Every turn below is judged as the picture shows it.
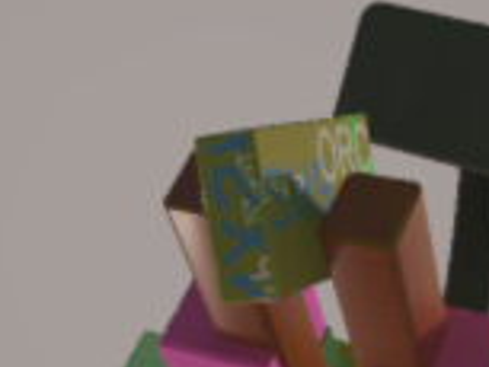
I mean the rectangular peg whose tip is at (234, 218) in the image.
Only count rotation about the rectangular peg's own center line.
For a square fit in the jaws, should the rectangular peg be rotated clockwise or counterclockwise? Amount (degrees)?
17° clockwise
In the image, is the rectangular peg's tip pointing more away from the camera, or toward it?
toward
